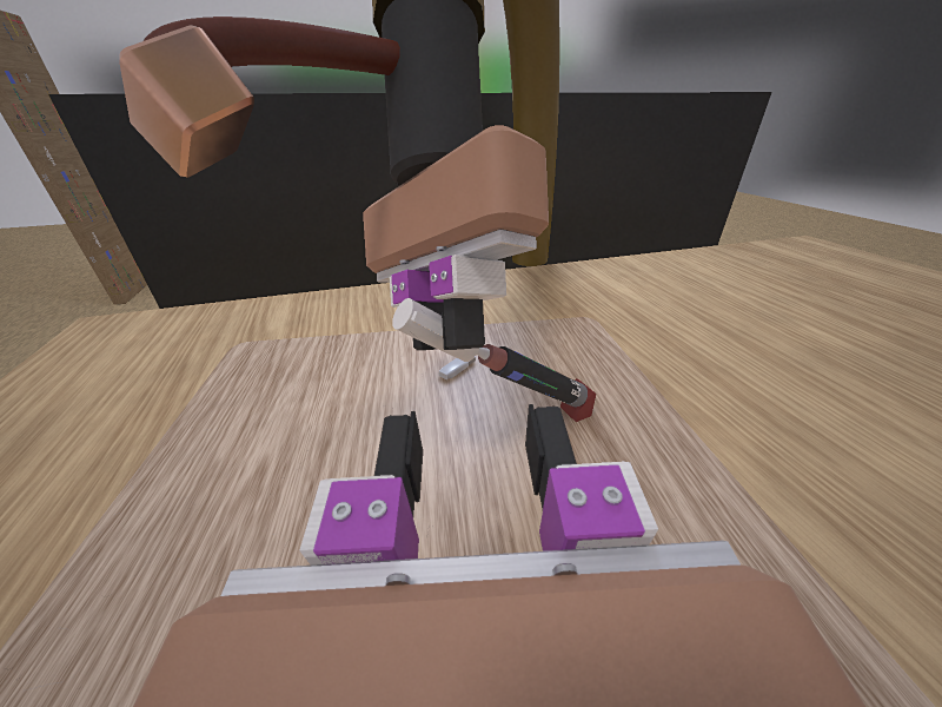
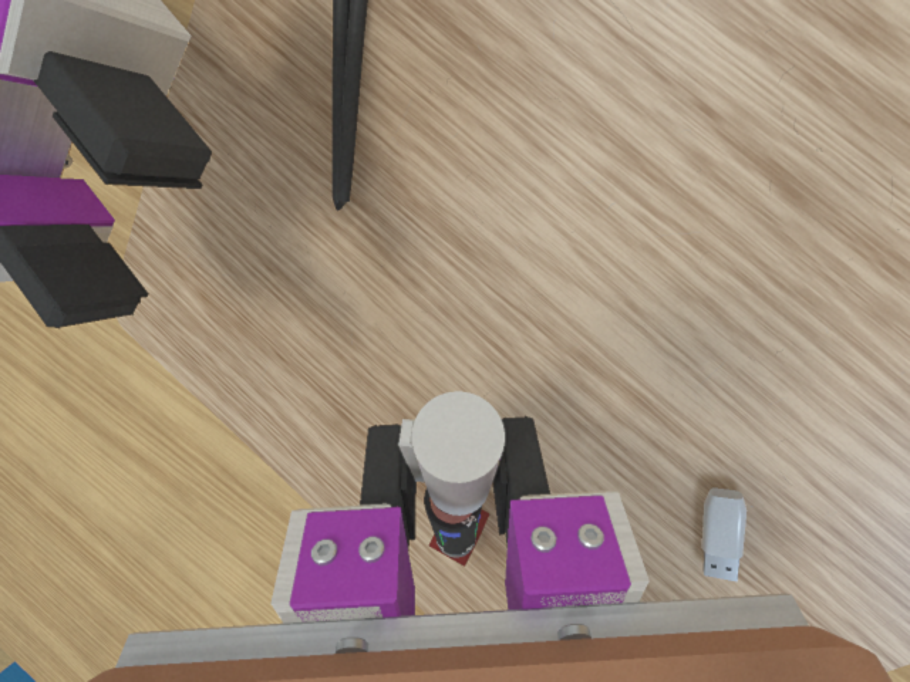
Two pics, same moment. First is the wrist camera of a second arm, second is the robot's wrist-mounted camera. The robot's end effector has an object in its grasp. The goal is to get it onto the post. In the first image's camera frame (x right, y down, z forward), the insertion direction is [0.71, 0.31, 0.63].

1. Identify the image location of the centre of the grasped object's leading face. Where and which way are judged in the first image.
[470, 348]
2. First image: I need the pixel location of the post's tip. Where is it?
[476, 349]
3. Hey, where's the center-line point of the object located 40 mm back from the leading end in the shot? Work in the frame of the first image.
[414, 320]
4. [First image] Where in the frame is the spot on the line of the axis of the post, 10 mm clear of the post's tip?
[463, 344]
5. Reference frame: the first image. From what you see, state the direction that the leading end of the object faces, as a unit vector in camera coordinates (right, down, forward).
[0.71, 0.35, 0.62]
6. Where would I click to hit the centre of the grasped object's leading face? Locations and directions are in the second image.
[458, 482]
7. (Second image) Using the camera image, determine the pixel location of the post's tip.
[452, 485]
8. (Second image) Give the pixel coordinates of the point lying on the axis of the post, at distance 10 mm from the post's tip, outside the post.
[451, 477]
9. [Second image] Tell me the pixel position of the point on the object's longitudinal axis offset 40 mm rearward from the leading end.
[458, 445]
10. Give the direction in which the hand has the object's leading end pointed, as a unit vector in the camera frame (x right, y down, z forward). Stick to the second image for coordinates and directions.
[0.02, 0.43, 0.90]
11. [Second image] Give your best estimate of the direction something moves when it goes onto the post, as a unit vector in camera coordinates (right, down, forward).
[0.02, 0.47, 0.88]
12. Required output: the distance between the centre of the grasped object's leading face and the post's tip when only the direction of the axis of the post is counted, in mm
3 mm
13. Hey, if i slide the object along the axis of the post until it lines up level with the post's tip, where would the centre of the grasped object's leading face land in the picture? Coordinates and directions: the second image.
[458, 485]
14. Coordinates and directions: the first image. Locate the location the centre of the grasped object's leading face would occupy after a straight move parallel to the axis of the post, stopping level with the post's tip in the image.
[474, 350]
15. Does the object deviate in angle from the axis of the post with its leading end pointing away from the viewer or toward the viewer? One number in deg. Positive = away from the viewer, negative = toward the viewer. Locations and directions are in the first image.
-1
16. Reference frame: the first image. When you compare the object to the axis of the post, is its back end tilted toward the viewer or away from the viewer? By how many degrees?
away, 1 degree
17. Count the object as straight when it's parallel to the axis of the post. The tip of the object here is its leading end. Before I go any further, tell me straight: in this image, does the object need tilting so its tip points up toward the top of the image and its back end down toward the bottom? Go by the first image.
Yes
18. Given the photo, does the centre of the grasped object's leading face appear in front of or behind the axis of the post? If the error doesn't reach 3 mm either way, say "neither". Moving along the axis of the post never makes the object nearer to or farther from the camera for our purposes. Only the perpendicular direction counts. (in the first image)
neither
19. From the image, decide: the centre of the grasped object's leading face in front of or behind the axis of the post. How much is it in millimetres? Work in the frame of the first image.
behind, 2 mm
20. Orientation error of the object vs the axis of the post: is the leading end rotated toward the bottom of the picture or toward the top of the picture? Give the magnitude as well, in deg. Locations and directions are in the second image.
up, 2 degrees
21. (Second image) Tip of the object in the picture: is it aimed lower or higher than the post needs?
higher
